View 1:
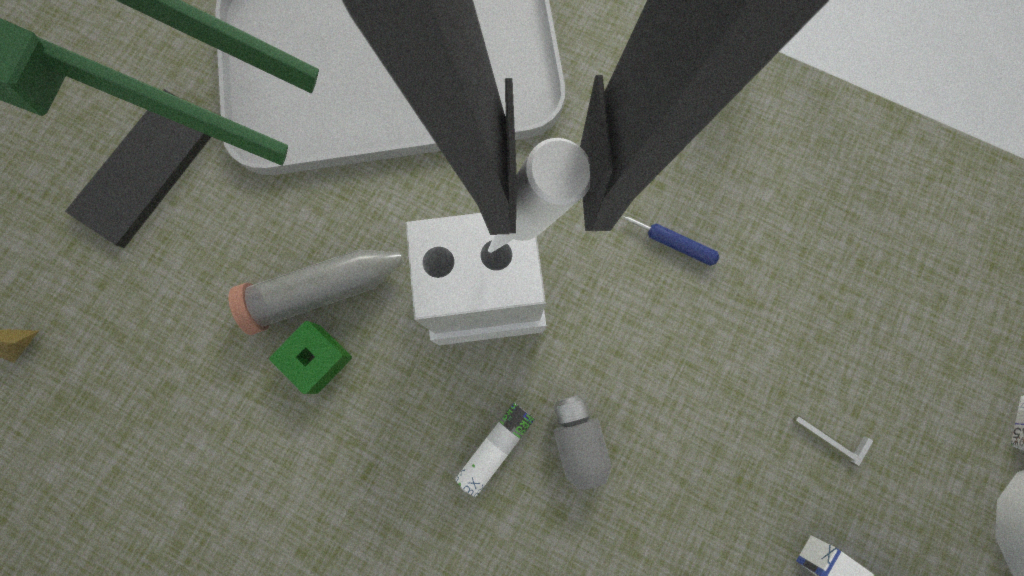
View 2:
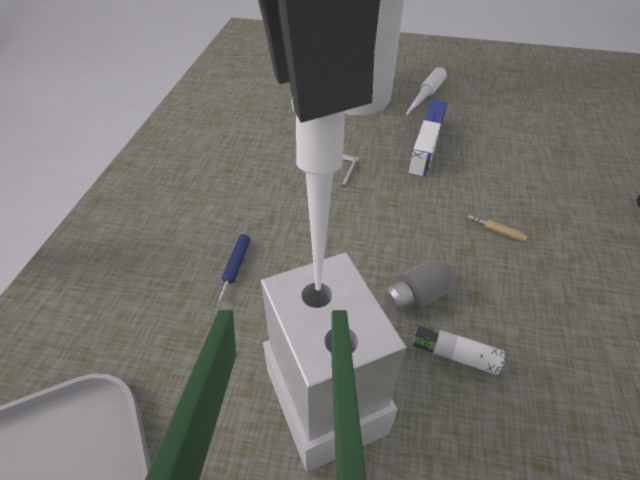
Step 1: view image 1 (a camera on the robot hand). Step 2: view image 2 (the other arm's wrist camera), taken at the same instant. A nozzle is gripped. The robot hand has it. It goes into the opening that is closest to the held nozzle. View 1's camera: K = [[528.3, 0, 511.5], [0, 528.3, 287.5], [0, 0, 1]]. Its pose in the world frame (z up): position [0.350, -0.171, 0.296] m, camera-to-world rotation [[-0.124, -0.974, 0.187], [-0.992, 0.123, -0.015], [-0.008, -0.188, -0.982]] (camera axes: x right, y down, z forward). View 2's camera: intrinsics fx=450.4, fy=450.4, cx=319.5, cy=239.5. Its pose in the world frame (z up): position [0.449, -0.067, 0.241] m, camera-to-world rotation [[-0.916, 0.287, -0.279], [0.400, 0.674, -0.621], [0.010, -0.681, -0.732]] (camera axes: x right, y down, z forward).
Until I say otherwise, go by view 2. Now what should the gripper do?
Tilt the nozzle's upper end 13 deg to the near side, pivoting on its bottom. Move the nozzle 2.0 mm to the far side. Then guide it straight in.
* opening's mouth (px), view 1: (496, 254)
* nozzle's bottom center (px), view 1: (490, 250)
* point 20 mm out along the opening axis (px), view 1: (494, 241)
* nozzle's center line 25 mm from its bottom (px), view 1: (502, 236)
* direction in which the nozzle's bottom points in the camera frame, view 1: [-0.20, 0.12, 0.97]
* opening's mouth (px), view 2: (316, 294)
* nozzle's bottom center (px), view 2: (318, 288)
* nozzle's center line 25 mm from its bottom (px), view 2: (318, 237)
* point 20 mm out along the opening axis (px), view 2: (317, 264)
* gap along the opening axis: 7.0 mm
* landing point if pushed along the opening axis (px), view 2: (317, 298)
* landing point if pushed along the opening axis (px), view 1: (491, 254)
